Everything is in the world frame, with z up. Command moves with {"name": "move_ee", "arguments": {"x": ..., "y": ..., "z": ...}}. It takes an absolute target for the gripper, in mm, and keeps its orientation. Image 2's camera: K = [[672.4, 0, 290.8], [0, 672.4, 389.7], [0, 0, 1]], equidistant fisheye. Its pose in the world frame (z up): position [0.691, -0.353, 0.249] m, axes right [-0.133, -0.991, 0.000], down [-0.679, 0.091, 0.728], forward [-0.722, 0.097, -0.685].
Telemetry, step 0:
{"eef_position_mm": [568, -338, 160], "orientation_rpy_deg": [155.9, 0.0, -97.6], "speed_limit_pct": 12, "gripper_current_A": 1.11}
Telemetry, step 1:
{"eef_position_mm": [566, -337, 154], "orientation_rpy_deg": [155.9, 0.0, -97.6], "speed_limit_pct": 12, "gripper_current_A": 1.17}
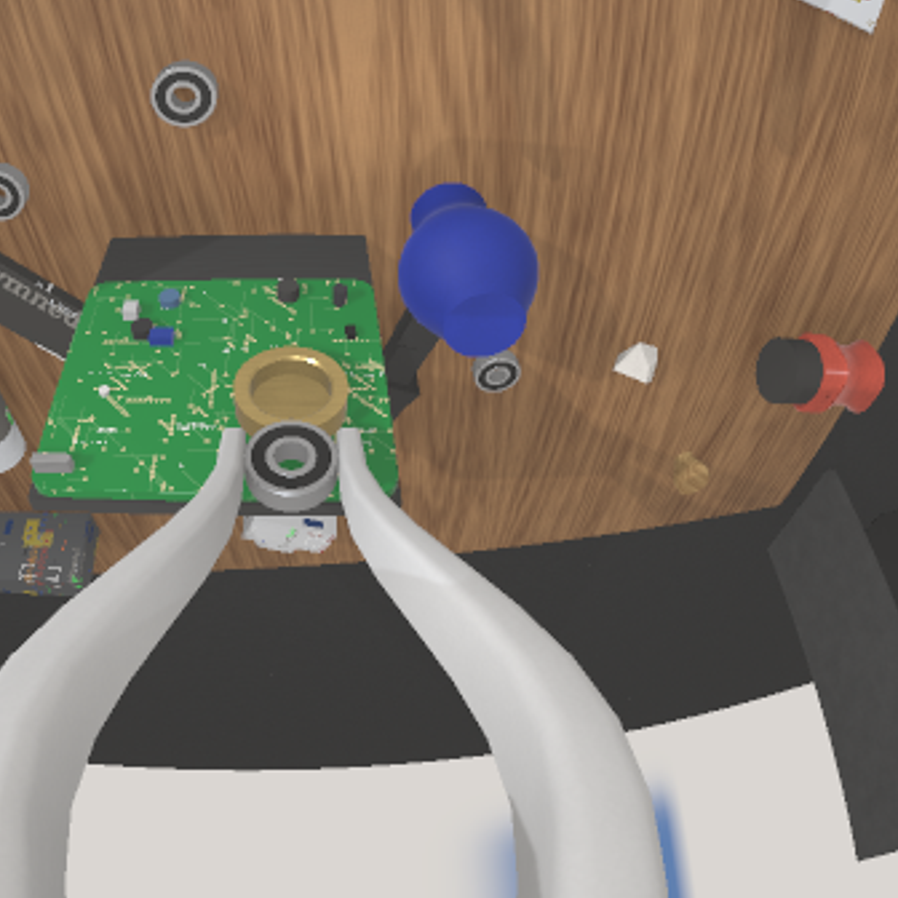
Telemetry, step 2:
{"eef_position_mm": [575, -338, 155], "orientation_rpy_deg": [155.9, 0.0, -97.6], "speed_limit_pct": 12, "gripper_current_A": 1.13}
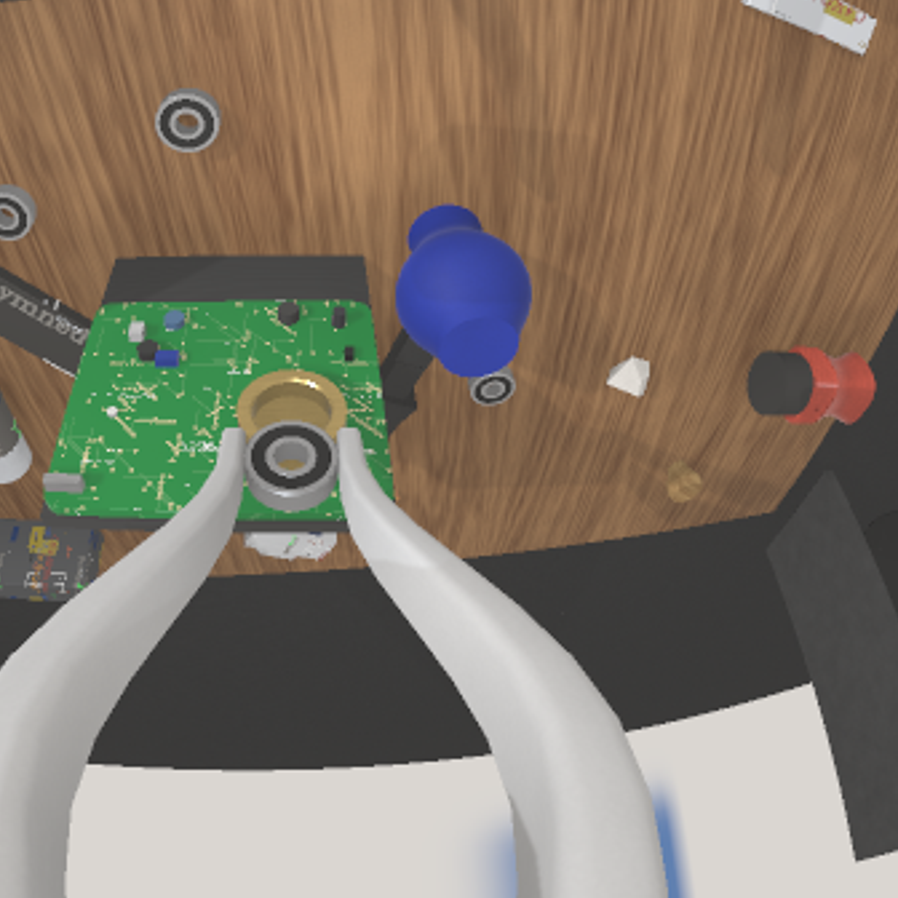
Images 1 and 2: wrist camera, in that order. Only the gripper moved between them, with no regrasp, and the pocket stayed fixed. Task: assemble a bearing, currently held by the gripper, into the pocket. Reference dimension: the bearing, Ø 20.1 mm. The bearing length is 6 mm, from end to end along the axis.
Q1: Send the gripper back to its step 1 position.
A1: {"name": "move_ee", "arguments": {"x": 566, "y": -337, "z": 154}}
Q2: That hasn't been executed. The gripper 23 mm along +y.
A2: {"name": "move_ee", "arguments": {"x": 575, "y": -315, "z": 155}}
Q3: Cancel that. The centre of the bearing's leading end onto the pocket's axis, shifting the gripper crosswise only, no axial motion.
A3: {"name": "move_ee", "arguments": {"x": 575, "y": -338, "z": 127}}
